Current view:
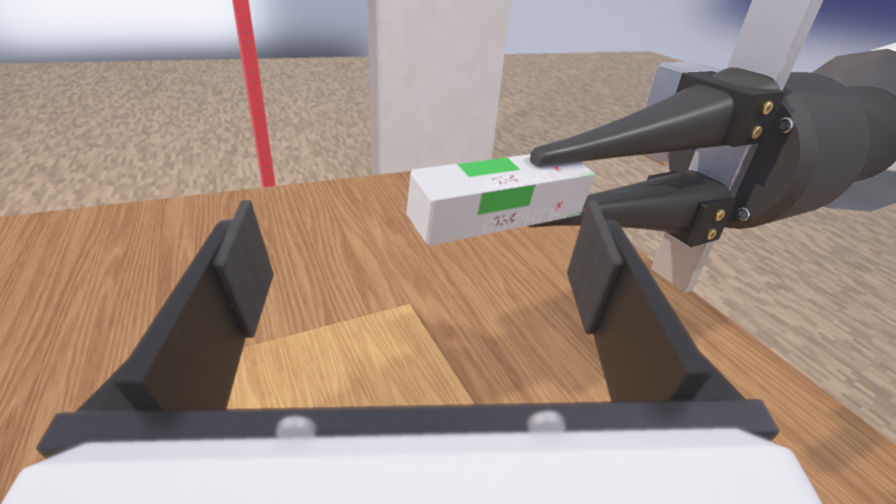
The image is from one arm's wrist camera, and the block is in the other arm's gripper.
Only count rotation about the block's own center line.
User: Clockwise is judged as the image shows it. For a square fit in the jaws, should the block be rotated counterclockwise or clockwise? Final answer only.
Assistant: Counterclockwise

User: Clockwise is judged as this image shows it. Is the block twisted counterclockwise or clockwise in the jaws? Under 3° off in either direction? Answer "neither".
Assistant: Clockwise
